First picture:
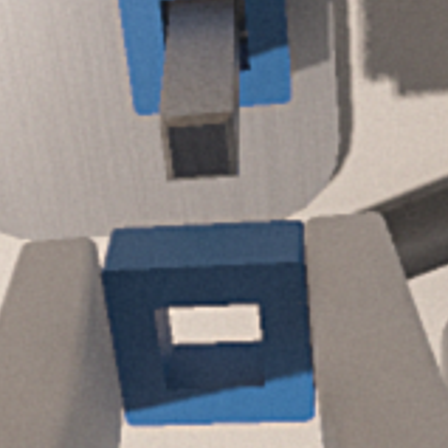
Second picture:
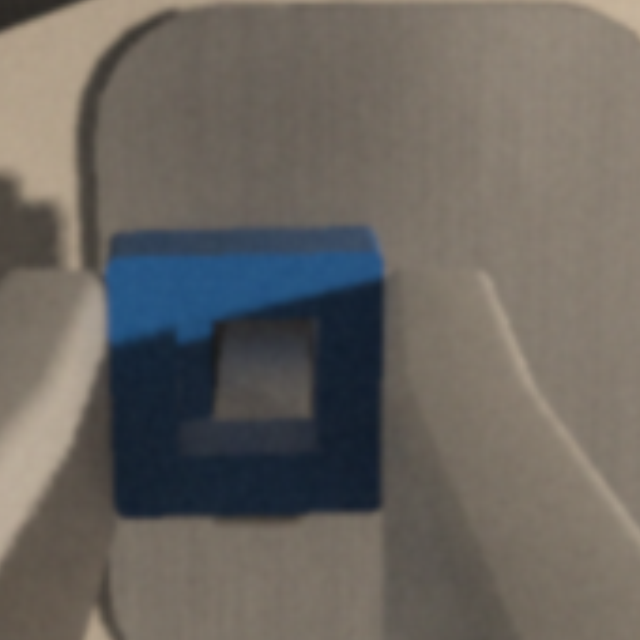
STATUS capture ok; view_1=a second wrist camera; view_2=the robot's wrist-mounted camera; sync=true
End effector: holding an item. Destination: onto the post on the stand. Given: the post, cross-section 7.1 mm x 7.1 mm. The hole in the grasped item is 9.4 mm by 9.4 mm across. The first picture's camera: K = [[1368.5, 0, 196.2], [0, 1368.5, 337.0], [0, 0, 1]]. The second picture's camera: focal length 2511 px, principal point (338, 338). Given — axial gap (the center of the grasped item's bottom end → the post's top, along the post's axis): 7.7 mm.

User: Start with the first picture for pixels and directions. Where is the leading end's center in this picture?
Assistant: (216, 302)
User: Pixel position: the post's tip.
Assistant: (198, 151)
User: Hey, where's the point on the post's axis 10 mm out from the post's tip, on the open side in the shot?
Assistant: (196, 204)
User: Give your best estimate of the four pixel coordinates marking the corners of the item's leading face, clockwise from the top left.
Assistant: (109, 226), (305, 217), (316, 373), (135, 380)
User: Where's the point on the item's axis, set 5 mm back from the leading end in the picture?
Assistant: (212, 333)
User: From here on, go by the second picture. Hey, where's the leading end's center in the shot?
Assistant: (245, 355)
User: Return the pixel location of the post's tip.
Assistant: (259, 484)
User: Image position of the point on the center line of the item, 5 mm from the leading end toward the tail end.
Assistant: (246, 376)
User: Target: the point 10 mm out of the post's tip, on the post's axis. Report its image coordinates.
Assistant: (255, 534)
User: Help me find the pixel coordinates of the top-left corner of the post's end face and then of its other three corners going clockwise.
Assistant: (221, 449), (296, 448), (296, 518), (222, 519)
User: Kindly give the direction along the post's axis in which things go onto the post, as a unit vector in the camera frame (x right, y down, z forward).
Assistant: [0.00, -0.30, 0.95]
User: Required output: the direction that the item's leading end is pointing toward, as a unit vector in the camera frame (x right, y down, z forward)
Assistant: [-0.06, -0.29, 0.96]
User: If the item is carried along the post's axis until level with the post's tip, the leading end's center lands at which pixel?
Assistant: (248, 323)
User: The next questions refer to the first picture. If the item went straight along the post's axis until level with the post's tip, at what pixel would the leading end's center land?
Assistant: (217, 259)
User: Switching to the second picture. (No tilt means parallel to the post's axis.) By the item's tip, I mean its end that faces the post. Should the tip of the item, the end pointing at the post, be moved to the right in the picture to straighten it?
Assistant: Yes
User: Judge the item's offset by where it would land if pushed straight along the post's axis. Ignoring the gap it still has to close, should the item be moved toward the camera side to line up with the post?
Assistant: No
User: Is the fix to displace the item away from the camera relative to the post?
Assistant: Yes
